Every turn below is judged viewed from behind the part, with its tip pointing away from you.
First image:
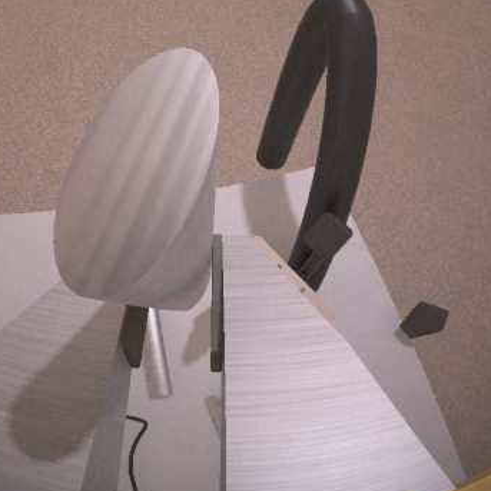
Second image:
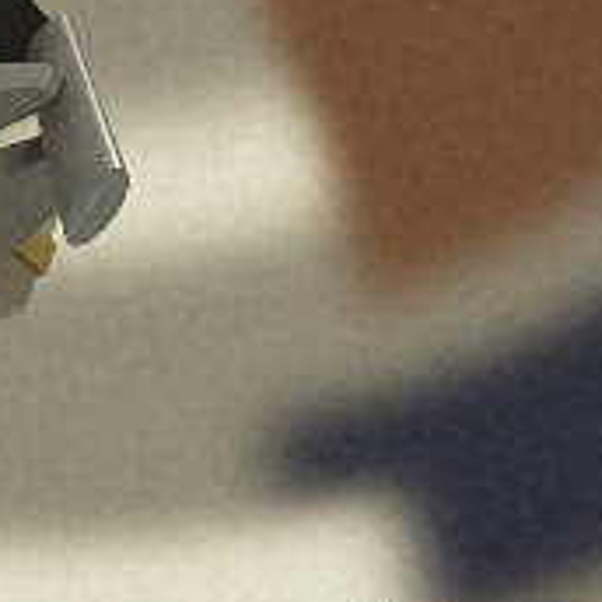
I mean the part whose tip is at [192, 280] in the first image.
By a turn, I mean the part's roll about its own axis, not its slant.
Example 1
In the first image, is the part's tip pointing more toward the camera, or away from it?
away
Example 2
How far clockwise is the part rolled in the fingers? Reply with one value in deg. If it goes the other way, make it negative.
18
